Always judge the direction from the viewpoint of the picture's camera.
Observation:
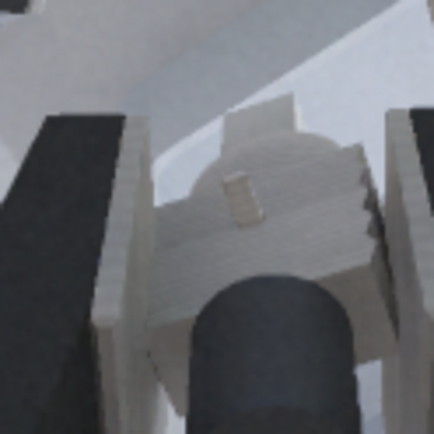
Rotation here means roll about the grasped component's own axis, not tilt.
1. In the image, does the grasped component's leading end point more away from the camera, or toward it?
away
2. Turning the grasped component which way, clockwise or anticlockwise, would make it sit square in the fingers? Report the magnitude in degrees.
18° clockwise
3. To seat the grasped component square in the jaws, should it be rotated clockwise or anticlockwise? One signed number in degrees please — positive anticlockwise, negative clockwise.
-18
